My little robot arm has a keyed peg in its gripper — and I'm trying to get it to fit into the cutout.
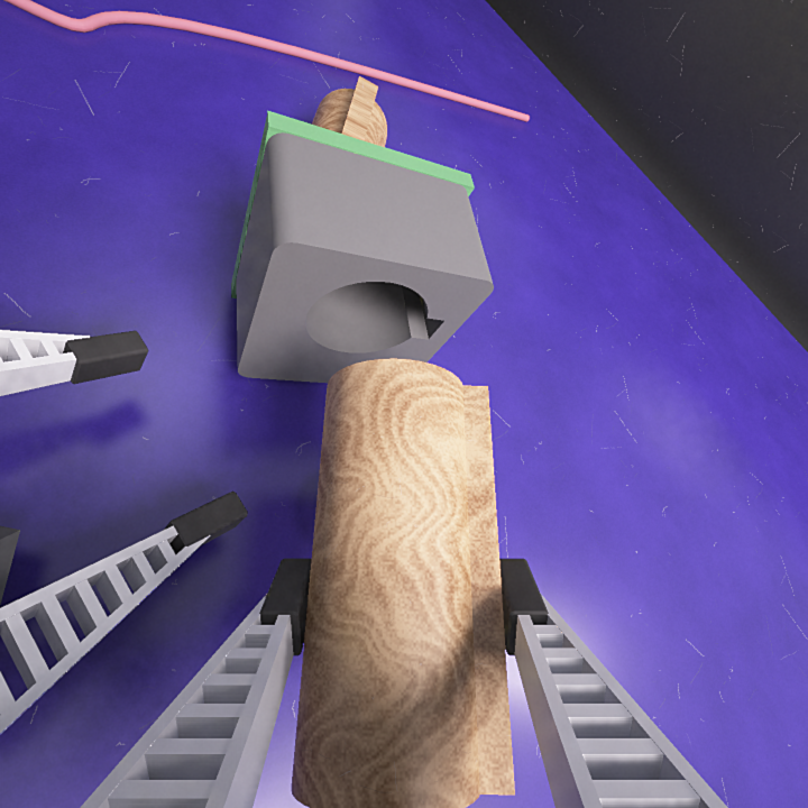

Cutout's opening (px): x=367, y=321
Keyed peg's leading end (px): x=395, y=392
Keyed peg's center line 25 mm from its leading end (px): x=393, y=471
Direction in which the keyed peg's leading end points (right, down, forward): [0.01, -0.91, 0.41]
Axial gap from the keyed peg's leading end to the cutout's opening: 36 mm
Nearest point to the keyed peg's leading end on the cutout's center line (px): x=380, y=410
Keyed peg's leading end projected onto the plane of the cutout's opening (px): x=380, y=298
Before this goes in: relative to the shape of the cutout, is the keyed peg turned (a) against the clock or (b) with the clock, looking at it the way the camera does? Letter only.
a
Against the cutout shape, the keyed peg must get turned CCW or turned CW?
CW
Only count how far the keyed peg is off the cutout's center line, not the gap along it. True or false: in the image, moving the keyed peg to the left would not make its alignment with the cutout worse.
True
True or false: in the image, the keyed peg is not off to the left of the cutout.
True
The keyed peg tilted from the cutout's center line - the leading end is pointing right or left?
Right
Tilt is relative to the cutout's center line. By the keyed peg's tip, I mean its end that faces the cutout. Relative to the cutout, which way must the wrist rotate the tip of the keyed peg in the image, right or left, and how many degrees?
Left, 10 degrees
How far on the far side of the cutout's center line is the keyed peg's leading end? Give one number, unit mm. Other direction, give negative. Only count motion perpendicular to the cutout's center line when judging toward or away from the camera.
-12
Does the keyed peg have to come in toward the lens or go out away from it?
out
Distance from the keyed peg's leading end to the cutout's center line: 14 mm
